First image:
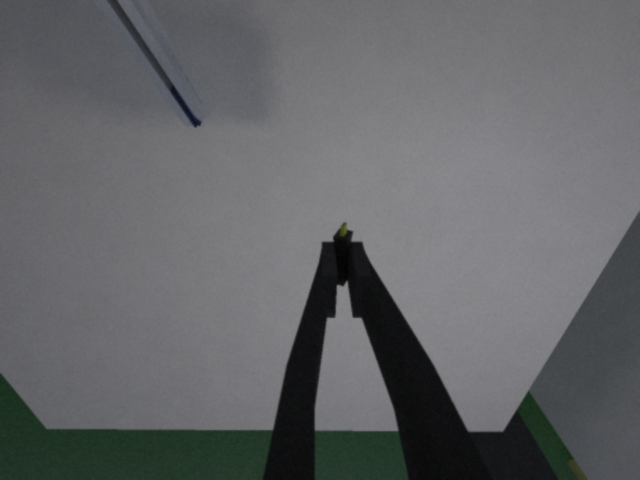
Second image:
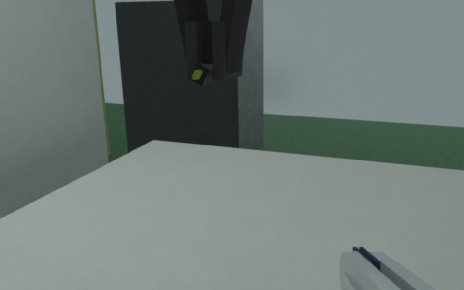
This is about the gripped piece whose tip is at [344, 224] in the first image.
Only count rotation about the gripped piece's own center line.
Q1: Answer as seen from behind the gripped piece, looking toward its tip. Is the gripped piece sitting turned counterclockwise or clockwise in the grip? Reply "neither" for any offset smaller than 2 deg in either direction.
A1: counterclockwise
